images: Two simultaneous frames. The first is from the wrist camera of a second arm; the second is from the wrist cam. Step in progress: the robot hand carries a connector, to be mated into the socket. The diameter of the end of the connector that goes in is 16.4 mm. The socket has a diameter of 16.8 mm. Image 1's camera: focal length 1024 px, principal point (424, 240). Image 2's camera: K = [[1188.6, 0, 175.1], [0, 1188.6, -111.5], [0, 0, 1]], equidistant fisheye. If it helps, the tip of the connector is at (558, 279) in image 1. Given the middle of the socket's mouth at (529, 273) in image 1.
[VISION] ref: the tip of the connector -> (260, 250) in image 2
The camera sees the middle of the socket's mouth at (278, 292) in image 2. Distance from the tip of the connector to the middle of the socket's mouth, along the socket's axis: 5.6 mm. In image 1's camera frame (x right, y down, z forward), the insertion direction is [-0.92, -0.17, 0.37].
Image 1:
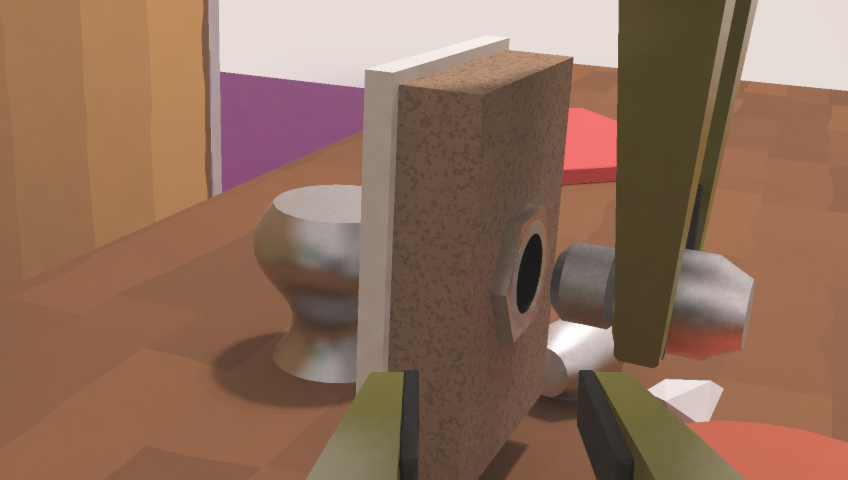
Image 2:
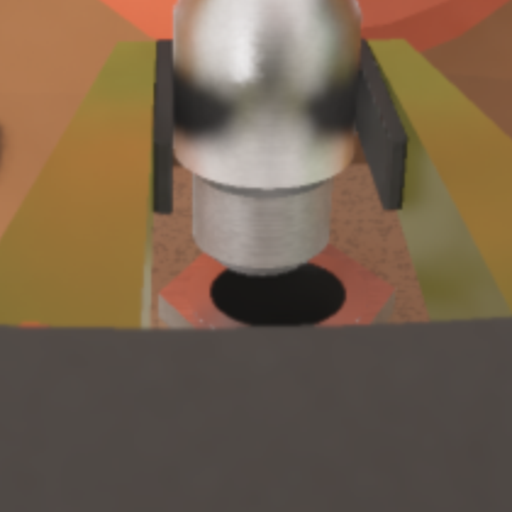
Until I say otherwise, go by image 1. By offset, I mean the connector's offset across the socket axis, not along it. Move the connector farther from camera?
No
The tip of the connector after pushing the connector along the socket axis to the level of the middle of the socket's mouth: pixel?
(532, 274)
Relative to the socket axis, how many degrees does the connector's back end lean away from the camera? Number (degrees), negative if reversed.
0
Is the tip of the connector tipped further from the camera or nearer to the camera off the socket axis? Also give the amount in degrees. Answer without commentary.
0 degrees
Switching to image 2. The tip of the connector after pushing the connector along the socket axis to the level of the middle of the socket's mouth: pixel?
(259, 288)
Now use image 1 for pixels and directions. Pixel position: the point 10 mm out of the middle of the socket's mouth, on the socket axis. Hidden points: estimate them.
(576, 282)
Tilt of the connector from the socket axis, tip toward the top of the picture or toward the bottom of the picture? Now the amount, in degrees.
0 degrees
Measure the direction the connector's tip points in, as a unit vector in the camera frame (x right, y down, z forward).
[-0.92, -0.17, 0.37]
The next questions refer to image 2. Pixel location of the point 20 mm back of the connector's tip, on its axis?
(265, 99)
